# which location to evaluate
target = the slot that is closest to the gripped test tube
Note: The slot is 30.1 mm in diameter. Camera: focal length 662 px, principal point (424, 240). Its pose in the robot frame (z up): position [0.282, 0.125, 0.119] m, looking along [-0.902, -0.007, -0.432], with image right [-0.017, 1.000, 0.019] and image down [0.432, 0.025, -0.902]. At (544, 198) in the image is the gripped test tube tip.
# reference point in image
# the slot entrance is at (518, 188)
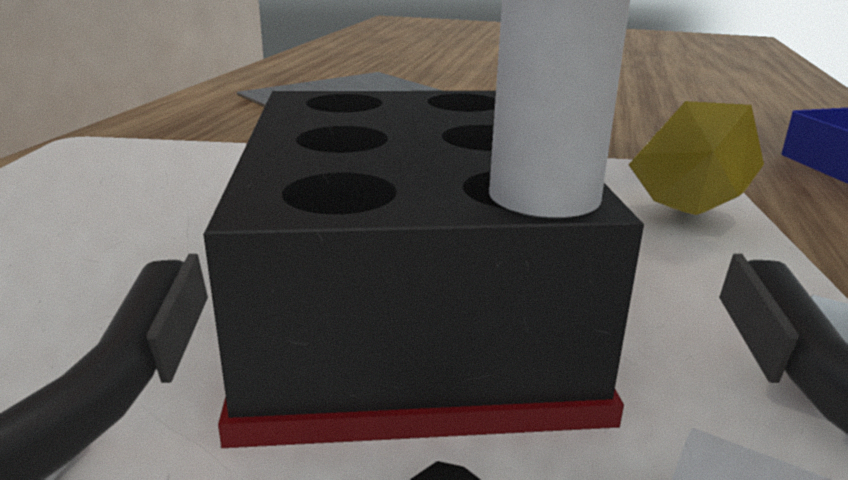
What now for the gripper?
Shift the gripped test tube 7.1 mm left and 5.9 mm to the far side. Then slide it straight in.

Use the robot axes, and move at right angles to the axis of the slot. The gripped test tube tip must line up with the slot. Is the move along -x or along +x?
-x

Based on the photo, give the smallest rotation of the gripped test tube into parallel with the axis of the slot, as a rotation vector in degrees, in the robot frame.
[0, 0, 0]

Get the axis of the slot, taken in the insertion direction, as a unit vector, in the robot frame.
[0.00, 0.00, -1.00]

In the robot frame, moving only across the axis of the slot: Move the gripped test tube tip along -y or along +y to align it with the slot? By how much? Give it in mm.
-y, 6.1 mm

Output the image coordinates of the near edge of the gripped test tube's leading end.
(543, 217)

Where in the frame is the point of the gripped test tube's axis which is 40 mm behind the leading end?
(560, 40)

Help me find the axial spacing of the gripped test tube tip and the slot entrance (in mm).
0.2 mm

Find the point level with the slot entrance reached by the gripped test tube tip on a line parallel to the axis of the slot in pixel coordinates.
(544, 199)

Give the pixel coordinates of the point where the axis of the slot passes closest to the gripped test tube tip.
(518, 188)

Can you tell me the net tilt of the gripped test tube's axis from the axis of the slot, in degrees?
0 deg
